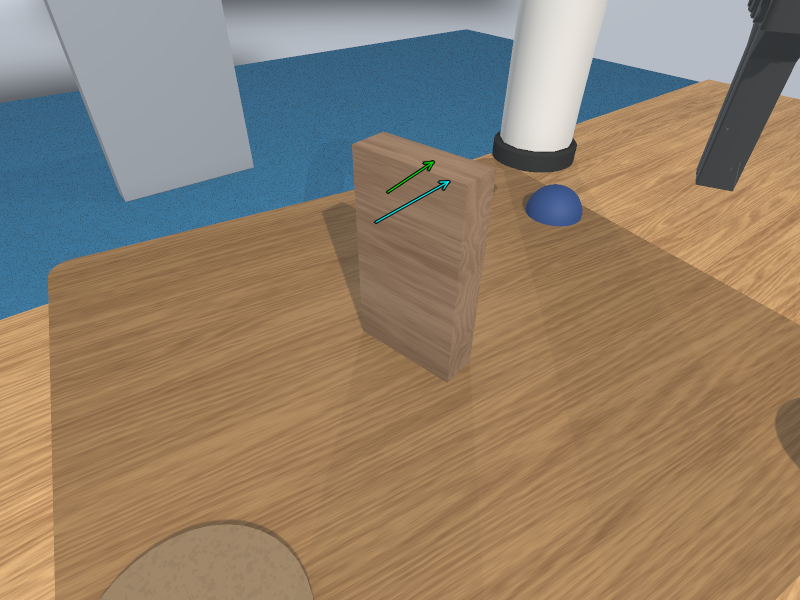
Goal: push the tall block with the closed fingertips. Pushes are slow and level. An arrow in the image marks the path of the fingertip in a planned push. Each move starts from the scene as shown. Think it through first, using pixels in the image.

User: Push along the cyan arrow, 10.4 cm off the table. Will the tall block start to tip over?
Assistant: Center of mass: (417, 264)
Path: (375, 222) to (448, 181)
The push is 10.4 cm up, and the edge of the base is 1.2 cm past the center of mass.
Tipping takes table friction over about 0.1, and most tables have more.
Answer: Yes.

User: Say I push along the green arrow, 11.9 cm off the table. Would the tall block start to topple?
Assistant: Center of mass: (417, 264)
Path: (387, 192) to (432, 162)
The push is 11.9 cm up, and the edge of the base is 1.2 cm past the center of mass.
Tipping takes table friction over about 0.1, and most tables have more.
Answer: Yes.
